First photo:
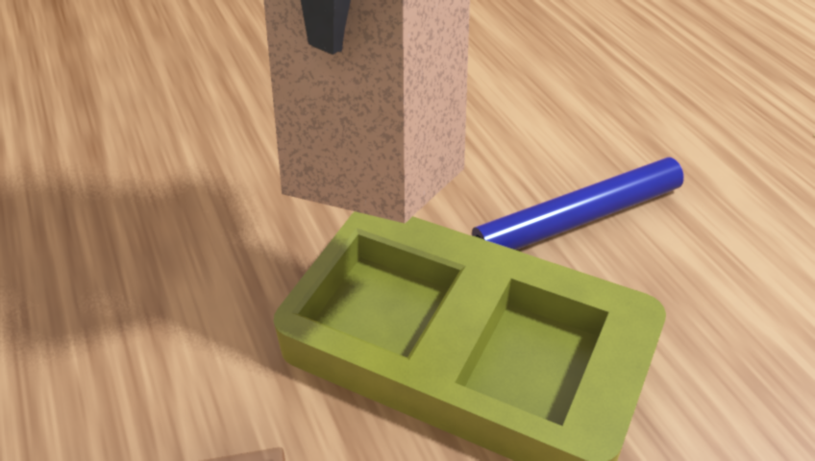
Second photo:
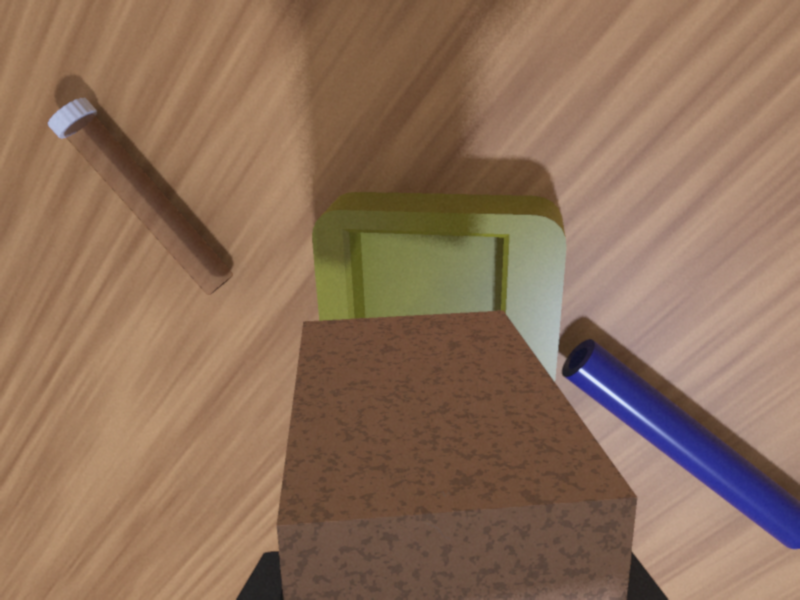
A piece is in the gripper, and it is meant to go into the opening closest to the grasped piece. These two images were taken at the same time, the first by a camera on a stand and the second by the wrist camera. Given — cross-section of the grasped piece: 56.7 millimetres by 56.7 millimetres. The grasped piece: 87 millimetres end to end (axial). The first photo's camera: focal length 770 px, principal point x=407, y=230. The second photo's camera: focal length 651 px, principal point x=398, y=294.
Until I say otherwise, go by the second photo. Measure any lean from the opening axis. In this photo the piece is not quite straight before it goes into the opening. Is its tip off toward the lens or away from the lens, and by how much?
Away from the lens, 10°

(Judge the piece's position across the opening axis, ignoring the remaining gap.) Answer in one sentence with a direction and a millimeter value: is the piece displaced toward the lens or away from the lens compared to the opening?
It is displaced 1 mm toward the lens.

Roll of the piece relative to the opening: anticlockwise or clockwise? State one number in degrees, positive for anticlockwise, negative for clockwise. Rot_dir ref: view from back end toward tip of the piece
0

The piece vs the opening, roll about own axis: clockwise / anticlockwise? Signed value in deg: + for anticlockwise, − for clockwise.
0

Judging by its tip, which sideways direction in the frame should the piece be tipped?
Right
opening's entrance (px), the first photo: x=380, y=288
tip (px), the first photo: x=376, y=181
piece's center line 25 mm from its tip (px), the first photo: x=374, y=125
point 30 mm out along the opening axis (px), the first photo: x=376, y=246
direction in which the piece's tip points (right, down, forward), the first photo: [0.01, 0.88, 0.48]
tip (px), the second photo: x=406, y=405
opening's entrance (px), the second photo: x=425, y=307
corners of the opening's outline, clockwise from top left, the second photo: x=347, y=234, x=503, y=239, x=498, y=376, x=356, y=366
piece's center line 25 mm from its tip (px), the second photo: x=416, y=451
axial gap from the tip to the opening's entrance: 66 mm
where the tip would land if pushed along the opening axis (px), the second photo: x=435, y=307
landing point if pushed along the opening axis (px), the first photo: x=384, y=283

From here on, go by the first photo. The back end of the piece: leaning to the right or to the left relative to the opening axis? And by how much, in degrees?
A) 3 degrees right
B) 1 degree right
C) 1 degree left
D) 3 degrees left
A

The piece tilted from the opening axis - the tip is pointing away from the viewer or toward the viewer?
toward

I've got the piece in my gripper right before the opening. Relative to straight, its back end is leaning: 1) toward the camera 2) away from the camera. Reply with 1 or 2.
2
